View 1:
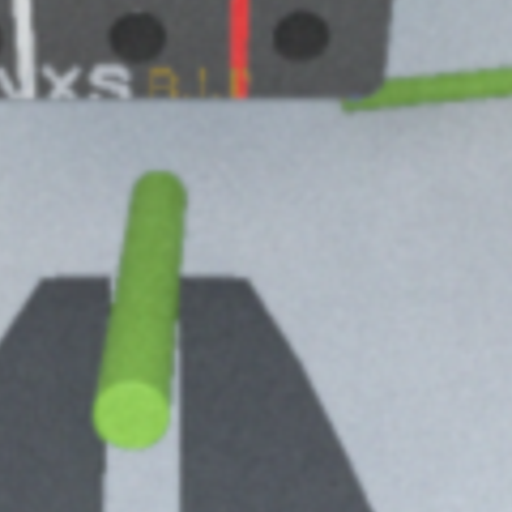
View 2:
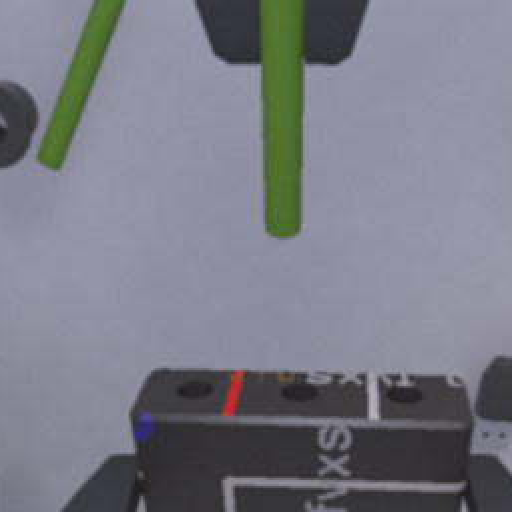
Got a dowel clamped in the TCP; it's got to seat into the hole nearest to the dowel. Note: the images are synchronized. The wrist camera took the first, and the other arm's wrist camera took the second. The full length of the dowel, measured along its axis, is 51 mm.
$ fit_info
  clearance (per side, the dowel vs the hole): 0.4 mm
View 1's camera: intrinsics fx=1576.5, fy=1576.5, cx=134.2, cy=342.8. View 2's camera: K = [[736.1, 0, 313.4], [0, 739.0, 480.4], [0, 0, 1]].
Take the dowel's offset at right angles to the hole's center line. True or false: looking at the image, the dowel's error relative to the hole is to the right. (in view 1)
True

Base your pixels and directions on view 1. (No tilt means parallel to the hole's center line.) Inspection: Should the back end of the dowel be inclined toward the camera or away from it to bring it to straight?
The back end should be inclined 14° away from the camera.

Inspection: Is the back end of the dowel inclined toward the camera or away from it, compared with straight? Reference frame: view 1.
The back end is inclined 14° toward the camera.

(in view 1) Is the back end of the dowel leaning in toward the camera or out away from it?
toward

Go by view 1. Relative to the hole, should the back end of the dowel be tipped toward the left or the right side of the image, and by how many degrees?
Toward the right side, 3 degrees

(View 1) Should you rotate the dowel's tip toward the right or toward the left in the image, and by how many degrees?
Toward the left, 3°

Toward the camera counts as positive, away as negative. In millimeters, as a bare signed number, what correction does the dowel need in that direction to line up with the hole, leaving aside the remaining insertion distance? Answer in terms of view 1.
3.0
